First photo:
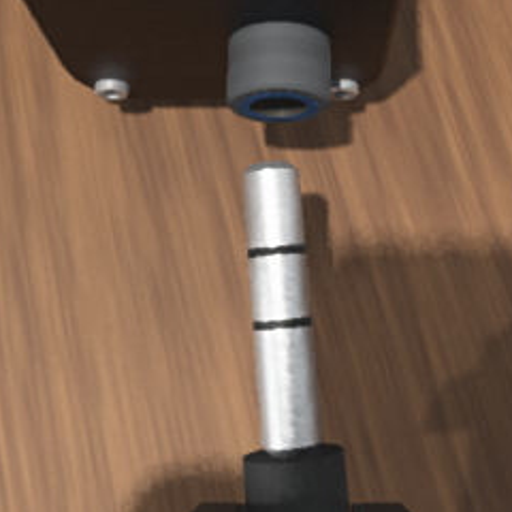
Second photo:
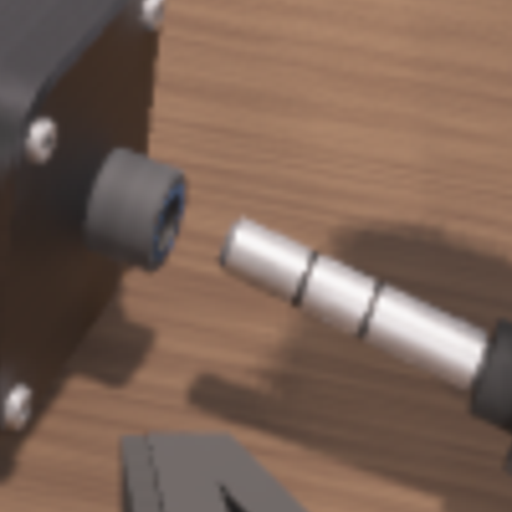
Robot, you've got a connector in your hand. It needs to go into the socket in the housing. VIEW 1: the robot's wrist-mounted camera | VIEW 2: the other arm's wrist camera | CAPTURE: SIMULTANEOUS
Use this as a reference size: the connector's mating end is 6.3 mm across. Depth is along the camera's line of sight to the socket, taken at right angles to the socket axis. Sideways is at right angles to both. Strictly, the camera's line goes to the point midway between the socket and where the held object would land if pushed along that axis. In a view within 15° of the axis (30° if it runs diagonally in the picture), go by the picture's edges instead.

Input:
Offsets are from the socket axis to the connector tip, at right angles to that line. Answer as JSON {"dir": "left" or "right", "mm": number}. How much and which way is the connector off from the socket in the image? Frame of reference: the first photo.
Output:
{"dir": "left", "mm": 1.0}

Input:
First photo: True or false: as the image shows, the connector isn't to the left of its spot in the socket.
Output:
False

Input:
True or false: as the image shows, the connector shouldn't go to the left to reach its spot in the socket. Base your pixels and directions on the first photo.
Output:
True

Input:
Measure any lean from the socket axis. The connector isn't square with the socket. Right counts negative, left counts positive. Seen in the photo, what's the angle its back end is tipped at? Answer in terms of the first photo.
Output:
-5°

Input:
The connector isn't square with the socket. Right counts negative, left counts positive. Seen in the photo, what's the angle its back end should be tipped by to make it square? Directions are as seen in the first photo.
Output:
5°

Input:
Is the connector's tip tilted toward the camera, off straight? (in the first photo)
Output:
Yes.

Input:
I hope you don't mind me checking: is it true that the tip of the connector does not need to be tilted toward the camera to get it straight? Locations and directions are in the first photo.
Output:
Yes
